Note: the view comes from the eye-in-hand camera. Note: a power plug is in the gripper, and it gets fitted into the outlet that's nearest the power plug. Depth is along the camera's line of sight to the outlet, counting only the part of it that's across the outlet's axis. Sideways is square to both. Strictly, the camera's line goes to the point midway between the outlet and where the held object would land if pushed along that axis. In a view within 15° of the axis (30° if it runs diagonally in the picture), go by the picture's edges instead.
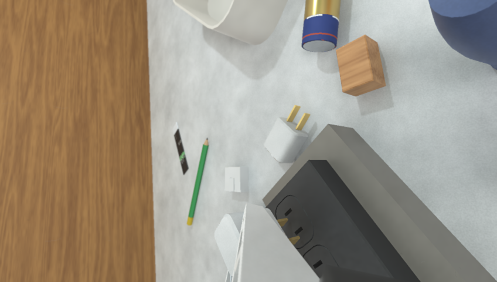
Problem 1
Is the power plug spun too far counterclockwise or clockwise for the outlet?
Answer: Counterclockwise
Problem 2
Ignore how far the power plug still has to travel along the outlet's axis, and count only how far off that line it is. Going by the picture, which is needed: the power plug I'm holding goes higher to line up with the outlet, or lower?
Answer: higher
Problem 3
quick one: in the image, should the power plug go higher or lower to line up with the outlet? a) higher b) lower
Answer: a
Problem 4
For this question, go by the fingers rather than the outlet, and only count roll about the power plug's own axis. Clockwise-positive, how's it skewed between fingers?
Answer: +20°
